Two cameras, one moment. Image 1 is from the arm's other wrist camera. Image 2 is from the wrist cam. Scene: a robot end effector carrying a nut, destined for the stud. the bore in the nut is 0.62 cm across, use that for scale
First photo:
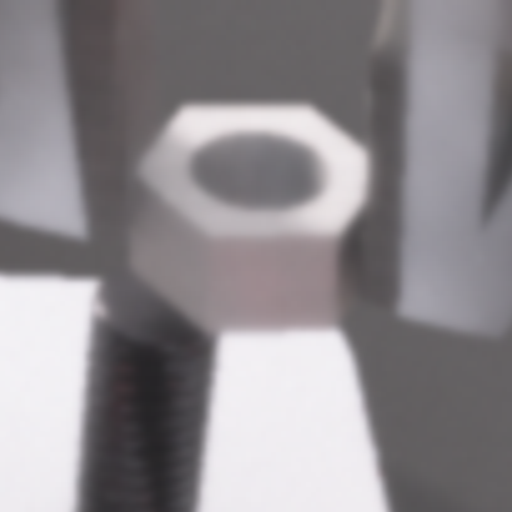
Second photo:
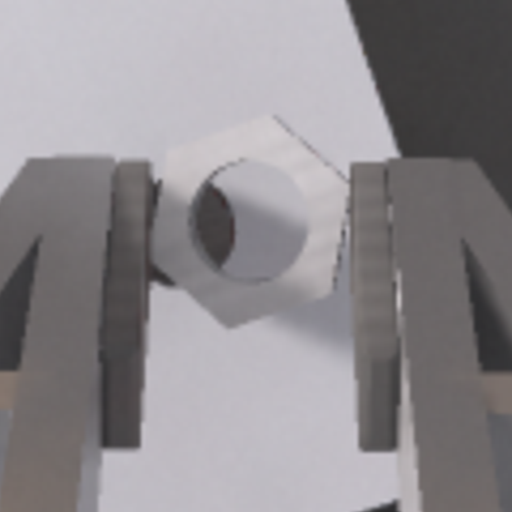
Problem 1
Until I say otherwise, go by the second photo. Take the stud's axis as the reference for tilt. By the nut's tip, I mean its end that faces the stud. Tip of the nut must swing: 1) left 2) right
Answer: 1
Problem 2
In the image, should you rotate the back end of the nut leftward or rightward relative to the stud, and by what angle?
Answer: Rightward, 4°
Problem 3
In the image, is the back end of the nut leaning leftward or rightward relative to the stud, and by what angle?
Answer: Leftward, 4°
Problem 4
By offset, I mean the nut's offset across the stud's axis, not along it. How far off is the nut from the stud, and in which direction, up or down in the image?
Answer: 0.7 mm up
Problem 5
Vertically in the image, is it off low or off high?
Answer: High
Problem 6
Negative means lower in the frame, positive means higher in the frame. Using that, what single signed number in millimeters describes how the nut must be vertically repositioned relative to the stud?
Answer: -0.7 mm
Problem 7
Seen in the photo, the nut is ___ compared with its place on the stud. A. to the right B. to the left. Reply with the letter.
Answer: A
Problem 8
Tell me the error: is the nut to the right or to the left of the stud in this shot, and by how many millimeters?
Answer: To the right, 4.1 millimeters
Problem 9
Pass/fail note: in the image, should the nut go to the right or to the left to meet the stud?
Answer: To the left
